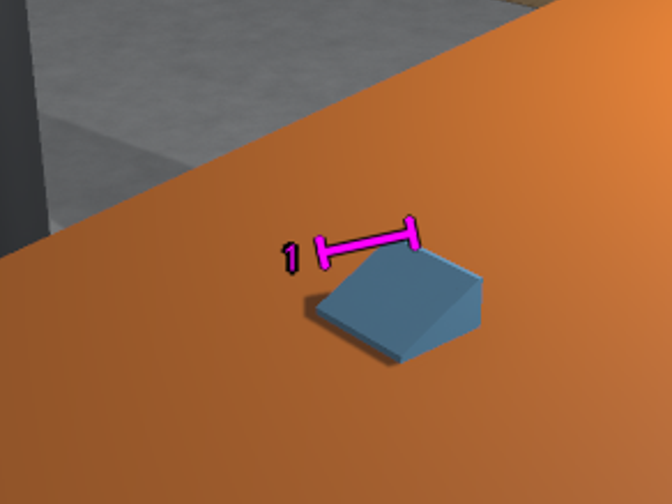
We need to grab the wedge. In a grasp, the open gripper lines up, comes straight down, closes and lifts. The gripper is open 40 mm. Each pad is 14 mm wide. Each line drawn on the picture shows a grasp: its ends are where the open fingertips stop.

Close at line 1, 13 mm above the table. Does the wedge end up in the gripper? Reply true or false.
false
